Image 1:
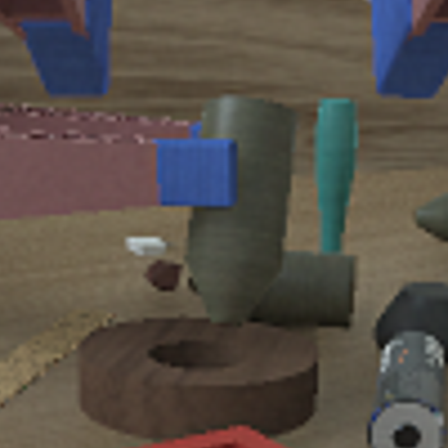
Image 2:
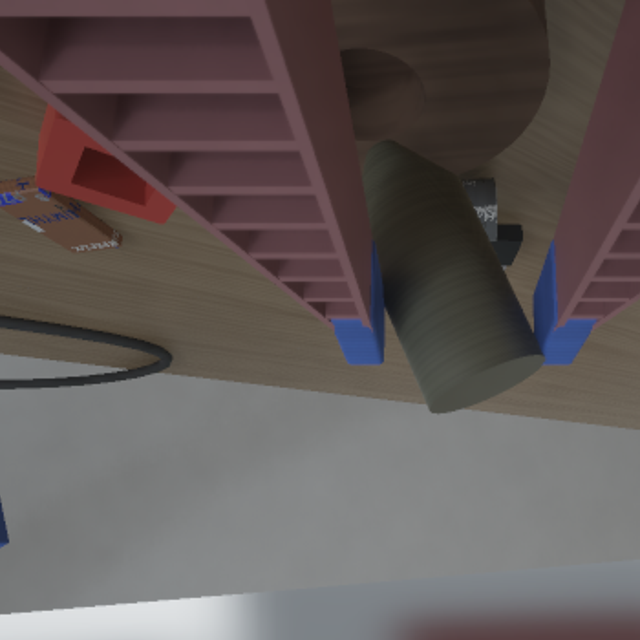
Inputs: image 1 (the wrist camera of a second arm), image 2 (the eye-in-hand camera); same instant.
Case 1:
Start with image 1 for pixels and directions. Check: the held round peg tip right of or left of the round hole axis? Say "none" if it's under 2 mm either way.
Right

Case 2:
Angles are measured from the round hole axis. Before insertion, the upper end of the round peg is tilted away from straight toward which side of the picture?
Right

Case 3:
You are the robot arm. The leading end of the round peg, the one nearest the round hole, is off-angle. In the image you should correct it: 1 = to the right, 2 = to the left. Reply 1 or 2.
1

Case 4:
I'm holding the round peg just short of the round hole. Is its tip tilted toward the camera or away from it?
Toward the camera.

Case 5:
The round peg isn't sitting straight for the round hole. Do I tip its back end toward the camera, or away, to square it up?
Toward

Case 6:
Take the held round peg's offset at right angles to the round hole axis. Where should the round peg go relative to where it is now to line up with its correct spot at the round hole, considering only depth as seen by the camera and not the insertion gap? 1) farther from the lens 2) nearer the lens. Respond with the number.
2

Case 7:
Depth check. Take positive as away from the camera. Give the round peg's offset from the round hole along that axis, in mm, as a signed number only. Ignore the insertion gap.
+1.4

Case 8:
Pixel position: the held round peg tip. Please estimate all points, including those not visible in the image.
x=226, y=323

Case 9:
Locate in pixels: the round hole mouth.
x=198, y=354

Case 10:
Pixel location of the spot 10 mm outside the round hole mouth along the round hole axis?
x=199, y=322

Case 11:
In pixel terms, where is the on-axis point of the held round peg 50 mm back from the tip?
x=244, y=163

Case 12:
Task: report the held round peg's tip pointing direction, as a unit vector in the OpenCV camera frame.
[-0.12, 0.98, -0.18]

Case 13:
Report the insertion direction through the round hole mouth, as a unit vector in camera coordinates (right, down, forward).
[-0.03, 0.99, 0.16]

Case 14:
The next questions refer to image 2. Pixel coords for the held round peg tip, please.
x=382, y=153

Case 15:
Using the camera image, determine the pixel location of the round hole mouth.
x=364, y=99

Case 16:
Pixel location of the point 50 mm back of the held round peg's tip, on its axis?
x=459, y=324

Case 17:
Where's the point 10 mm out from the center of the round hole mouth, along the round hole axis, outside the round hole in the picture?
x=365, y=135

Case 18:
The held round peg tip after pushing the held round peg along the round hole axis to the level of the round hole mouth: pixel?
x=381, y=120

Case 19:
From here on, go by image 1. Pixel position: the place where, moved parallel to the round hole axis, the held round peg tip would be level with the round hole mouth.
x=225, y=354

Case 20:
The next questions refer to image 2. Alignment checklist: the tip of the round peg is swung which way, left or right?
left
